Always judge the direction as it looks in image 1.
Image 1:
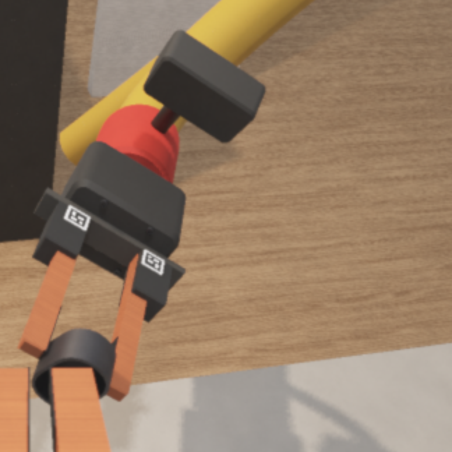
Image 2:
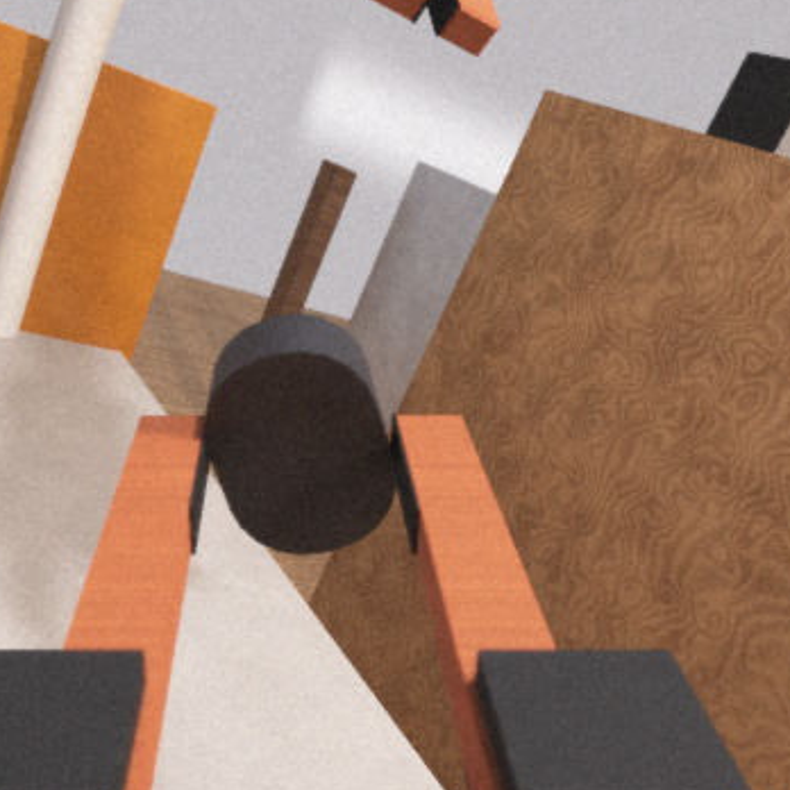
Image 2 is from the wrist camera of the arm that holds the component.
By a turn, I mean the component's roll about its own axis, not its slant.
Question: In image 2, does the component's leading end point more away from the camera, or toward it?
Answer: Away
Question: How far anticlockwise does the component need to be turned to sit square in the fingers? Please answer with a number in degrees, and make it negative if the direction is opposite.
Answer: +17
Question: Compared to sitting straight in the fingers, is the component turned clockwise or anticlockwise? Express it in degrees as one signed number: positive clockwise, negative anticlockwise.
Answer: +17
